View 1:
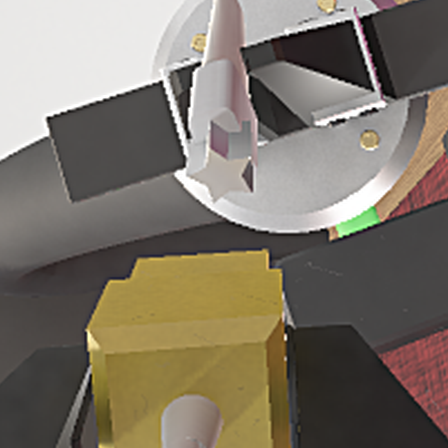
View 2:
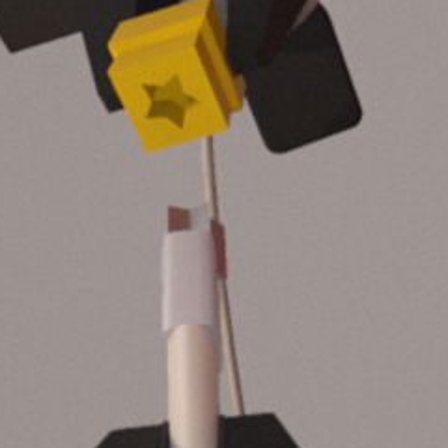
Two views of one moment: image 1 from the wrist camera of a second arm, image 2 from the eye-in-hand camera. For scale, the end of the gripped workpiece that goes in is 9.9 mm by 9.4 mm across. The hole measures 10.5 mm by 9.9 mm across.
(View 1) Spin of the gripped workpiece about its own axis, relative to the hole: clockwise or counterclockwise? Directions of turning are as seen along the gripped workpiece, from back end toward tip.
clockwise
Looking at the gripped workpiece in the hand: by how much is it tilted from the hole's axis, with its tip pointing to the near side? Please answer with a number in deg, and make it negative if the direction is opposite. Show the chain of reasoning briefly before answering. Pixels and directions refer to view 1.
Tip at [222, 176]
50 mm back along its center line: [228, 33]
If it were straight, that would be at [234, 109]
The difference has a component of 75.3 px to the near side
At about 5.14 px/mm, that's 75.3 / 5.14 = 14.6 mm
Its back end leans asin(14.6 / 50) = 17° that way, so its tip points to the far side
Answer: -17
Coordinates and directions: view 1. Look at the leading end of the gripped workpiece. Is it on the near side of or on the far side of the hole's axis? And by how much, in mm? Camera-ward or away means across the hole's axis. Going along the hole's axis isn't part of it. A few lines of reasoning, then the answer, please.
View 1: tip at [222, 176], hole at [208, 316]
View 2: tip at [191, 221], hole at [169, 101]
Let g be the gap along the axis, d the offset away from view 1's camera, and s the offset to the right in view 1
s ≈ -1.2 mm
In view 1 it looks 19.2 mm out along the axis: 0.41 g - 0.91 d - 0.01 s = 19.2
In view 2 it looks 8.6 mm across the axis (right is positive): -0.78 d + 0.62 s = 8.6
Solving: g = 20.2 mm, d = -12.0 mm
Answer: 12.0 mm to the near side
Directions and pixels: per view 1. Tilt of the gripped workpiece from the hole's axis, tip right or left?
right
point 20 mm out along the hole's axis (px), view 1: [217, 258]
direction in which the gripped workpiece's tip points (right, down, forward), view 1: [0.10, 0.48, -0.87]
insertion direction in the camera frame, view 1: [0.10, 0.20, -0.98]
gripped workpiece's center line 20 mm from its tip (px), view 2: [193, 330]
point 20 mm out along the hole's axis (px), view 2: [151, 158]
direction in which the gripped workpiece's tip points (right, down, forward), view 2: [-0.13, -0.77, 0.63]
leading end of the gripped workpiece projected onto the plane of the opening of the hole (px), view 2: [204, 158]
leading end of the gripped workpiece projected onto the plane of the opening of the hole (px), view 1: [213, 221]
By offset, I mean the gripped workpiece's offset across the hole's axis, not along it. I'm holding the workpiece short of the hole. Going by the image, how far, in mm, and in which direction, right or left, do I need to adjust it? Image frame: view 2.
8.0 mm, left
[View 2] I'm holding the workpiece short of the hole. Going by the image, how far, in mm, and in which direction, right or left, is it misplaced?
8.0 mm, right
